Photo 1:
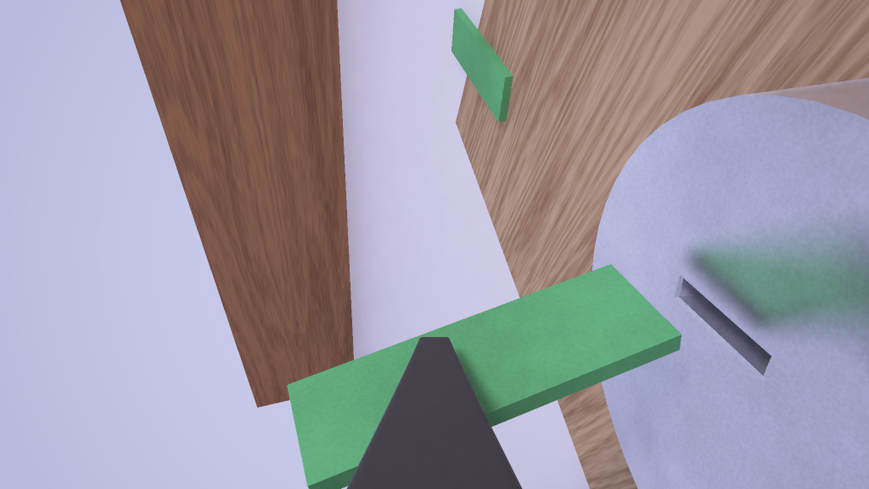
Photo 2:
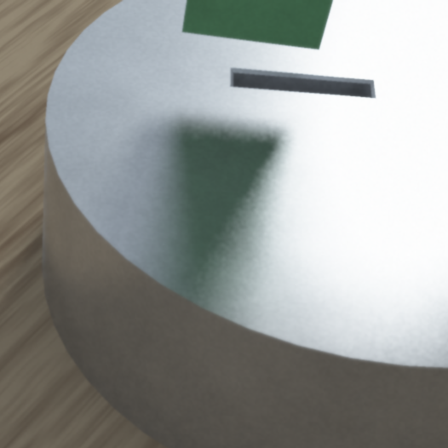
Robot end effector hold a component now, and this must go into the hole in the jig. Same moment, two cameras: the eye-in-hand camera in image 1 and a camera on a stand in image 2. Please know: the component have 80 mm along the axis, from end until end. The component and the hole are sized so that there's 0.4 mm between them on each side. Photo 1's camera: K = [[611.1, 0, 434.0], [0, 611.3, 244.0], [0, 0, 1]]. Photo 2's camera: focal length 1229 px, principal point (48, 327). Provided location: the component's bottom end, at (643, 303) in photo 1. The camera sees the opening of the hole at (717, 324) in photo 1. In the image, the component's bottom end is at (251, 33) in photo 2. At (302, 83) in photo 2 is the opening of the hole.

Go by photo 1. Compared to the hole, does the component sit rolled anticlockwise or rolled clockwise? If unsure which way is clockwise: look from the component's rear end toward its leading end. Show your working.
Across its leading end, its midline runs from (611, 271) to (681, 342)
Matched to the hole, that would run from (611, 272) to (681, 340)
So it's rolled about 2° clockwise
So: clockwise

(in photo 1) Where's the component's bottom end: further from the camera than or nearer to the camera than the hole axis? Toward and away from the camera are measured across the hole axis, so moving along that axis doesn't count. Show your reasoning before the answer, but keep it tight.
Photo 1: leading end at (643, 303), hole at (717, 324)
Photo 2: leading end at (251, 33), hole at (302, 83)
Let g be the gap along the axis, d the offset away from photo 1's camera, and s the offset downward in photo 1
s ≈ -7.8 mm
In photo 1 it looks 13.3 mm out along the axis: 0.8 g + 0.59 d + 0.02 s = 13.3
In photo 2 it looks 7.5 mm out along the axis: 0.83 g - 0.44 d - 0.33 s = 7.5
Solving: g = 10.5 mm, d = 8.6 mm
So: further

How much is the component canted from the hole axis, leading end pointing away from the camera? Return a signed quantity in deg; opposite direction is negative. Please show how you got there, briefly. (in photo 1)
If it were straight, the component would be seen about 59° from end-on
It's seen about 64° from end-on
Its rear end leans 64 - 59 = 5° further from the camera, so its leading end points nearer to the camera
So: -5

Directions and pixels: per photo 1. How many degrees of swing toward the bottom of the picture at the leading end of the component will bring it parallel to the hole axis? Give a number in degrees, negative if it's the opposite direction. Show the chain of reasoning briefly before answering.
Leading end at (643, 303)
50 mm back along its center line: (436, 384)
If it were straight, that would be at (430, 351)
The difference has a component of 33.6 px toward the bottom of the picture
At about 4.91 px/mm, that's 33.6 / 4.91 = 6.8 mm
Its rear end leans asin(6.8 / 50) = 8° that way, so its leading end points toward the top of the picture
So: +8
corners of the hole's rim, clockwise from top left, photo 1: (681, 278), (768, 356), (760, 376), (676, 297)
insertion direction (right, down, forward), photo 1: [0.96, -0.17, 0.24]
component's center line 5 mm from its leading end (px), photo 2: (255, 13)
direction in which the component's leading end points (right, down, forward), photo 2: [-0.03, 0.57, 0.82]
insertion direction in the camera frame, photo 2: [-0.02, 0.70, 0.72]
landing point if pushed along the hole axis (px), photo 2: (243, 79)
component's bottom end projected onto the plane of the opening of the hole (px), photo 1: (683, 295)

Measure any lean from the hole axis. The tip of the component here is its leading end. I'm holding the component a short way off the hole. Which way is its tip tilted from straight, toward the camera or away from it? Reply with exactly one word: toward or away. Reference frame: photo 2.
away

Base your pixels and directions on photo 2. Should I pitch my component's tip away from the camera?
No.
